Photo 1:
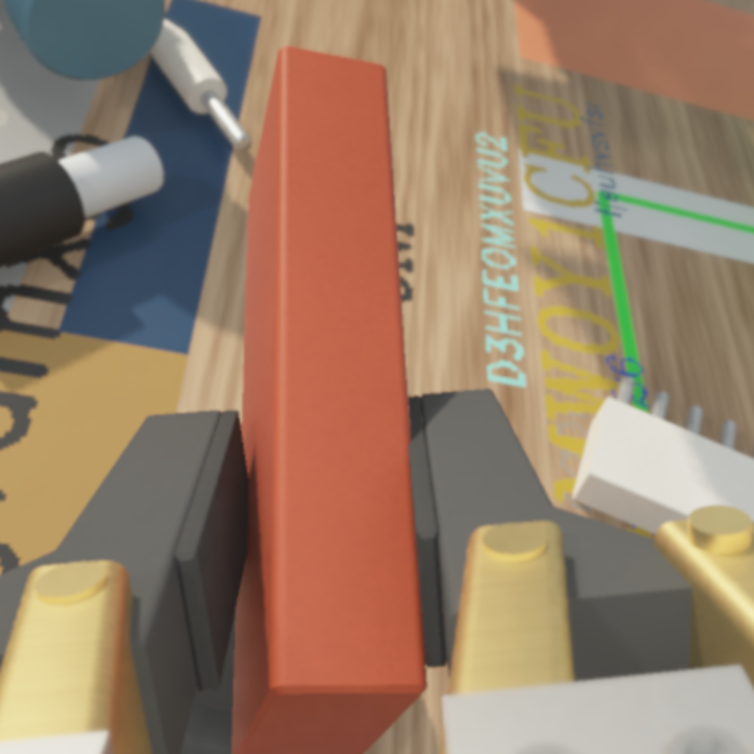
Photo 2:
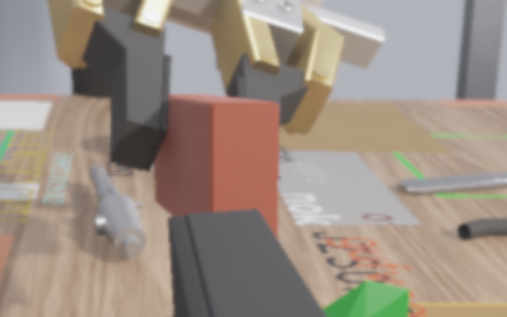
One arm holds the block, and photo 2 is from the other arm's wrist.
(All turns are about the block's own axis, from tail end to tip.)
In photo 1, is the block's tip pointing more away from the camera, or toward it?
Away
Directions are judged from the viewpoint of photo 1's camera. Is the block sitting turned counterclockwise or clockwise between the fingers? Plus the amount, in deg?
Clockwise, 17°
